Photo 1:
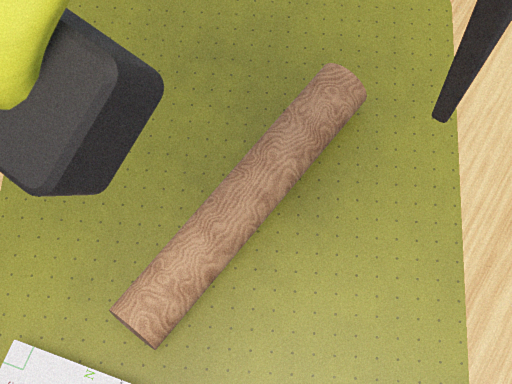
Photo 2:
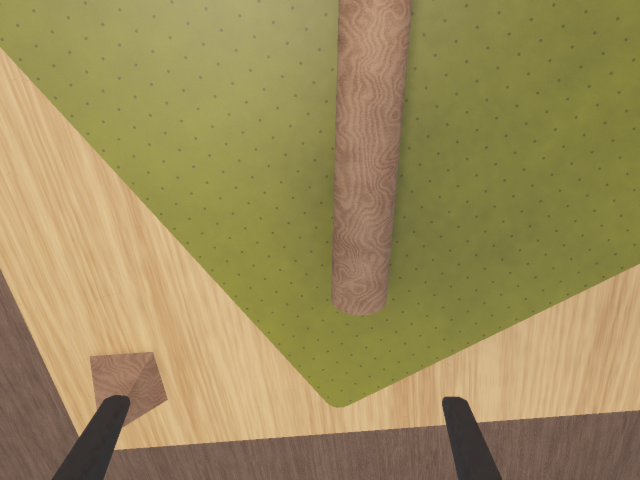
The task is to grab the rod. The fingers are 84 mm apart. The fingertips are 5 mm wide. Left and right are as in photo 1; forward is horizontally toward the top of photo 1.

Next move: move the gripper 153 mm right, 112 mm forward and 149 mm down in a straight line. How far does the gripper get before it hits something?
All the way
